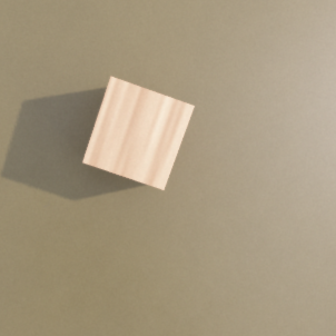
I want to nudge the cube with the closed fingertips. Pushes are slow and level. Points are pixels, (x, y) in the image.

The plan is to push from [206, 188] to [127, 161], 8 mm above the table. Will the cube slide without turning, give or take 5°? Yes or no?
No
